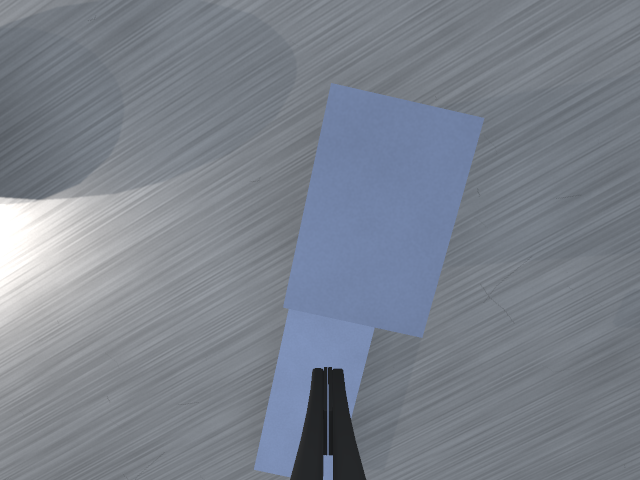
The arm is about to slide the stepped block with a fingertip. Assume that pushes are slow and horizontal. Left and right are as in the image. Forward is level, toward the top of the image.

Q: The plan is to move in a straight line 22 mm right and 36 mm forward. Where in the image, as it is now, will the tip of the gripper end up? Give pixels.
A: (404, 274)

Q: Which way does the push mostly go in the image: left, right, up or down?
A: up

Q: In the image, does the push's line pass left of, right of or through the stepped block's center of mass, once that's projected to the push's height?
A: Right of it

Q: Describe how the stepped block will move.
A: It slides, and turns counterclockwise by about 10° (seen from above).
